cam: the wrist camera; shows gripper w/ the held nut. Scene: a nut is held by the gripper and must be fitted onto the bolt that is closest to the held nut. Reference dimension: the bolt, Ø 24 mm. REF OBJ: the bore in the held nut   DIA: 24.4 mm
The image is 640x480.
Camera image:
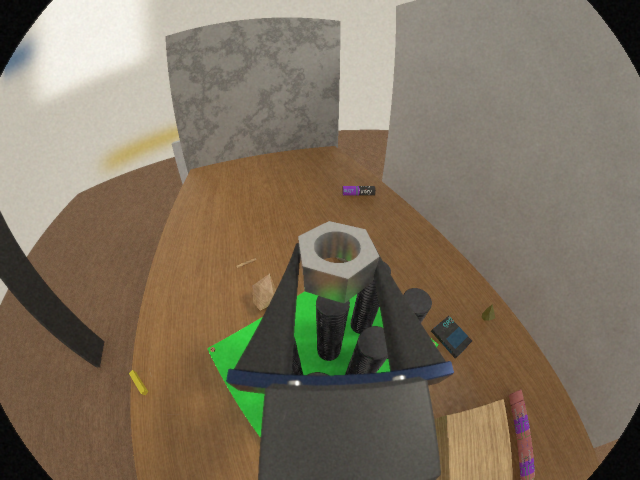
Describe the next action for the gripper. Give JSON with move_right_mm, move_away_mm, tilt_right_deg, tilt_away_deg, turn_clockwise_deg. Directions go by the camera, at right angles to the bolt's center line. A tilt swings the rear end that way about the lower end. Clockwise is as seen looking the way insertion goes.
{"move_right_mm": 0.0, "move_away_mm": 0.0, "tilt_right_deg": 0, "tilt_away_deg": 0, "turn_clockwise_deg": 0}
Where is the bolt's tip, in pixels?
[333, 301]
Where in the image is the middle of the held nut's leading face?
[335, 272]
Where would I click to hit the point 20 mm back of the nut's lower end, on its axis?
[337, 246]
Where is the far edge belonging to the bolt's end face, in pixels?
[334, 289]
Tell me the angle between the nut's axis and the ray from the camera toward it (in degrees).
41°
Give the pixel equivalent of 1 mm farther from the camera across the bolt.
1.2
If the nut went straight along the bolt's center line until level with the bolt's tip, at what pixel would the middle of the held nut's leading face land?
[333, 301]
